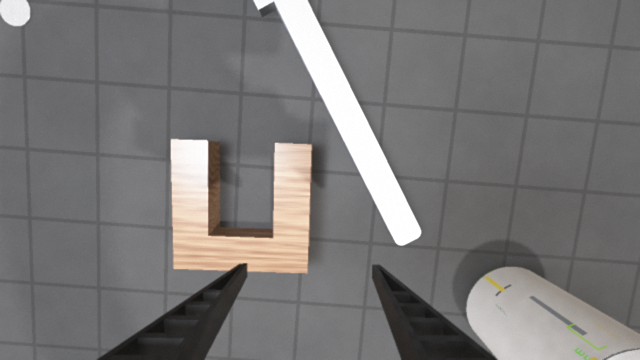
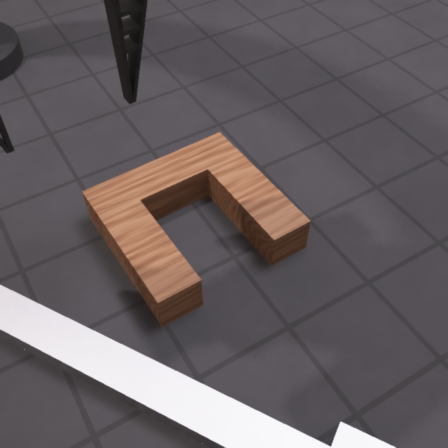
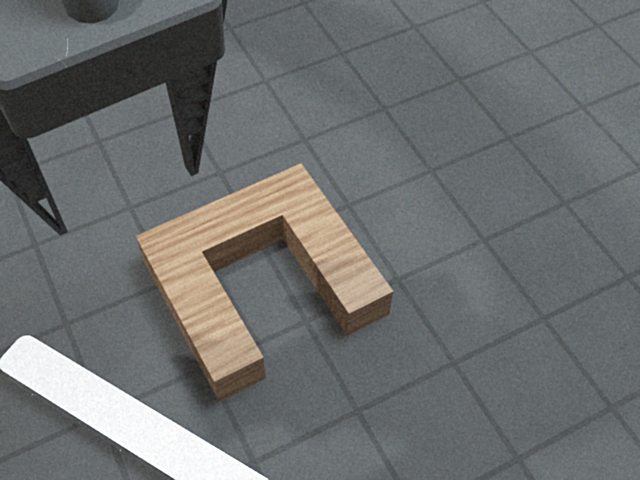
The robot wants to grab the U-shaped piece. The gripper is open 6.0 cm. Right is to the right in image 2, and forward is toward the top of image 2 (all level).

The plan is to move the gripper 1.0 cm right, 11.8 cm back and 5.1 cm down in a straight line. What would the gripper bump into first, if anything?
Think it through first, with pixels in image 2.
Path of the gripper's tip: [71, 123] to [70, 401]
Height above the table: 10.9 cm to 5.8 cm
Nothing is in the way.
Answer: Nothing
